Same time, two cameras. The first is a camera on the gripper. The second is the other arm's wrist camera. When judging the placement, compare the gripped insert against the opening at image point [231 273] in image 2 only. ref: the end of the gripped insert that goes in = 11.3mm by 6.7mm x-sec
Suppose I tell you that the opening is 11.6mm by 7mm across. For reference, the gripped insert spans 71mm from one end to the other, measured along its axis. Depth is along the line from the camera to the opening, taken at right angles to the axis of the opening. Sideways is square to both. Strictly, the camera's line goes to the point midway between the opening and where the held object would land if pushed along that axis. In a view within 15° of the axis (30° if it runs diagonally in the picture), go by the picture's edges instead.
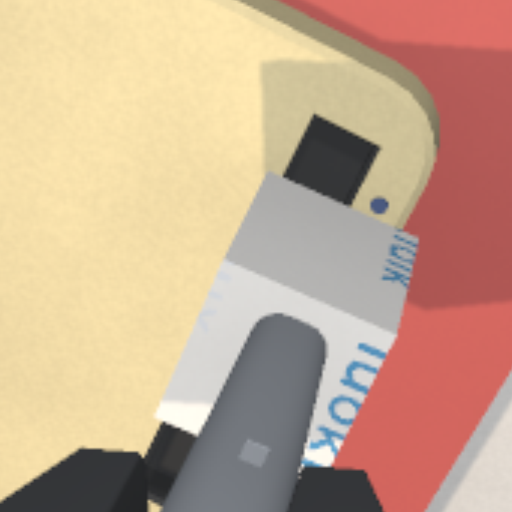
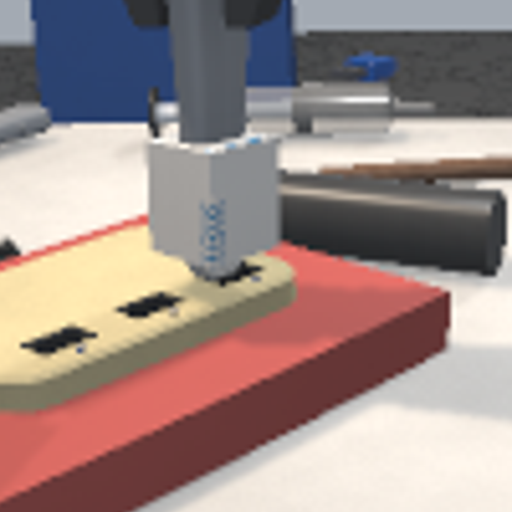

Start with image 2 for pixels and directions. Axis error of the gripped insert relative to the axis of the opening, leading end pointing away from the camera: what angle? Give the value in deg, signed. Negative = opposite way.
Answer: -1
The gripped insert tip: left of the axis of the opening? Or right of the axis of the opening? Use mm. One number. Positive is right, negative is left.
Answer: -3
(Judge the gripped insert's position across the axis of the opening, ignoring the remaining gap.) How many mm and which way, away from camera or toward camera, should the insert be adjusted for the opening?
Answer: 8 mm away from the camera.
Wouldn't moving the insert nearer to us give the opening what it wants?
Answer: No
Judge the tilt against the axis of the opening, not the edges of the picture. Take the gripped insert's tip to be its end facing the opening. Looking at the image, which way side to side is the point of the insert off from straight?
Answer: Left
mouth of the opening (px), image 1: (323, 177)
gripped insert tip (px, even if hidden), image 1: (318, 256)
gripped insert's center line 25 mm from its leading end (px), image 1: (279, 361)
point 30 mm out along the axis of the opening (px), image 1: (267, 302)
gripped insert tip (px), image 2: (215, 273)
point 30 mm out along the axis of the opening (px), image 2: (223, 134)
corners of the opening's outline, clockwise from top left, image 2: (200, 277), (240, 262), (263, 269), (223, 285)
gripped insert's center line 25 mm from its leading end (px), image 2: (212, 153)
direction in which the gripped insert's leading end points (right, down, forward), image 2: [0.05, 0.92, 0.39]
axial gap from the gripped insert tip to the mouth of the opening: 3 mm
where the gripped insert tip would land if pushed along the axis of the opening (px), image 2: (216, 287)
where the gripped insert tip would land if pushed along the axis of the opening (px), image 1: (322, 244)
